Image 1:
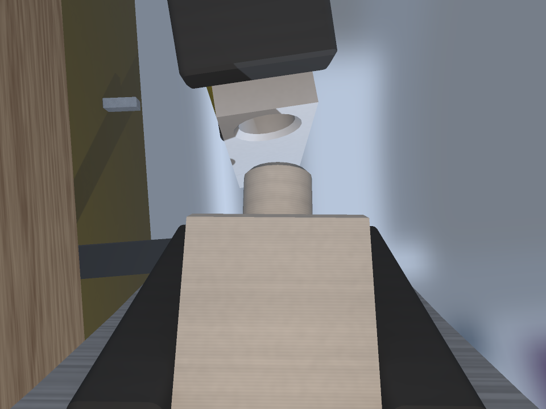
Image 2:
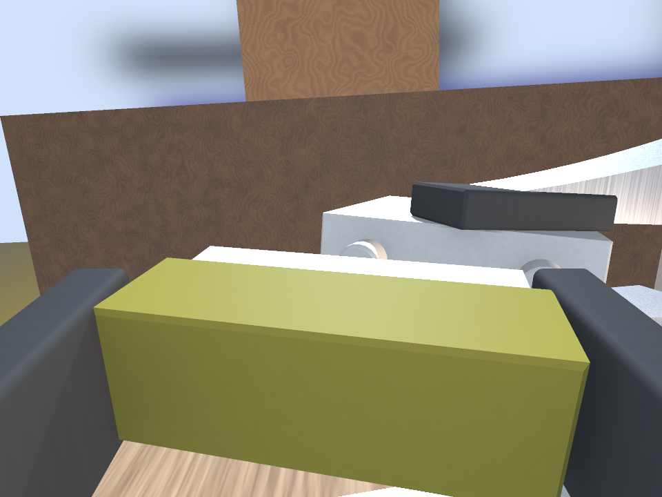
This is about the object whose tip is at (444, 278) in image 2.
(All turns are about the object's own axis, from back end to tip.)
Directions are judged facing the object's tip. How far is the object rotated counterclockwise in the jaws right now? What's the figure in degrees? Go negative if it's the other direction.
0
